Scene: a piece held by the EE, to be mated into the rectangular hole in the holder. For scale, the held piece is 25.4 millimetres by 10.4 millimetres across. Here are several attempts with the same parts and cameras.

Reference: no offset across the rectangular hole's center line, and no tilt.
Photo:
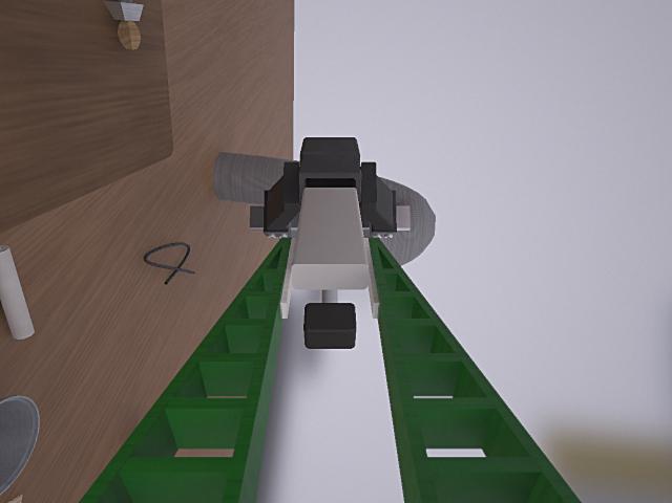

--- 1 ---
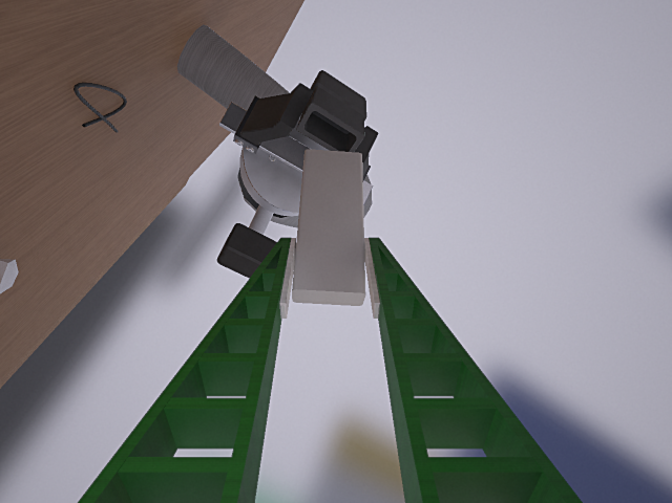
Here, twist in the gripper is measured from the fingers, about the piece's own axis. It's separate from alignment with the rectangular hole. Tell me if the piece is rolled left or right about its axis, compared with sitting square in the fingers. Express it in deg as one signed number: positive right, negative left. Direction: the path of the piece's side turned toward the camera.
+4

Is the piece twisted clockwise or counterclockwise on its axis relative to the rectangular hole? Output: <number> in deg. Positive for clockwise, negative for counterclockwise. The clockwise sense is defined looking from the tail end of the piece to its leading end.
-26

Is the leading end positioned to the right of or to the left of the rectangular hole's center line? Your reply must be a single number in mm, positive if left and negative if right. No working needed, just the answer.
-3
